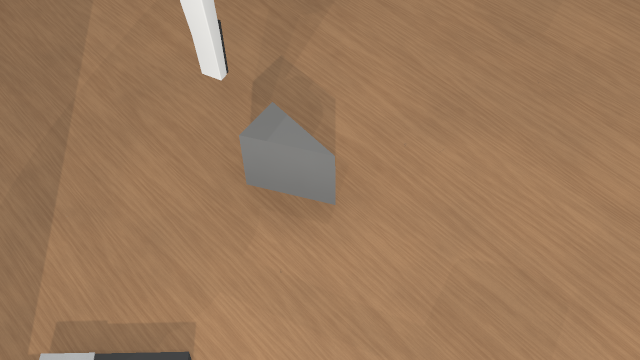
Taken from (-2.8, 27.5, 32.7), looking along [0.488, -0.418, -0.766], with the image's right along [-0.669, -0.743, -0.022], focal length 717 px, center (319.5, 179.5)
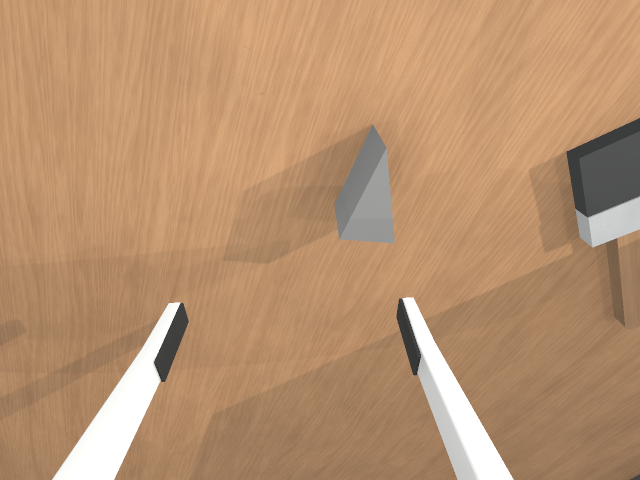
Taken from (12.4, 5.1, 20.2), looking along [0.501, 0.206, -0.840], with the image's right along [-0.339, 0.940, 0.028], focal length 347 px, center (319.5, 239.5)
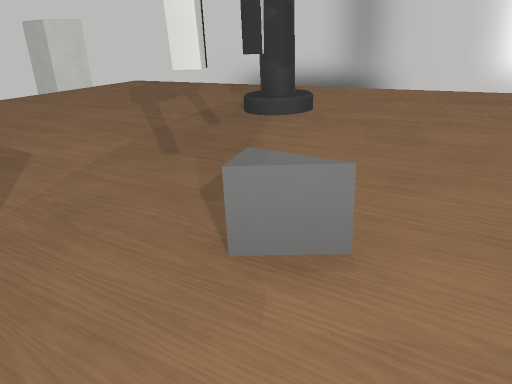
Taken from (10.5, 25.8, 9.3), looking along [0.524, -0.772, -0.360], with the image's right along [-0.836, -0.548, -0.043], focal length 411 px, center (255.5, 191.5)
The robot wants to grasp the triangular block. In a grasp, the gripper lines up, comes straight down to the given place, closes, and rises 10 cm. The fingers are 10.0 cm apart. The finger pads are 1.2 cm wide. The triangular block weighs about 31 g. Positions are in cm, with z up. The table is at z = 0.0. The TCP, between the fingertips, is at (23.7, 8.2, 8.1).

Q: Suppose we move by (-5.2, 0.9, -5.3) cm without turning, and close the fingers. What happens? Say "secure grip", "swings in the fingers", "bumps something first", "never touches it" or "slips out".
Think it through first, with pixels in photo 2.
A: Open fingertips: (248, 177) and (435, 174)
Their height above the table: 2.8 cm
Way in: clear.
The fingers overlap it by 1.4 cm from their tips.
Width at the pads: 1.3 cm
Once gripped, the pads press on it about 15° from head-on.
Weight: about 31 g
Center of mass: (367, 195), 1.5 cm horizontally from the middle of where it's gripped
The pads can hold that.
Answer: secure grip
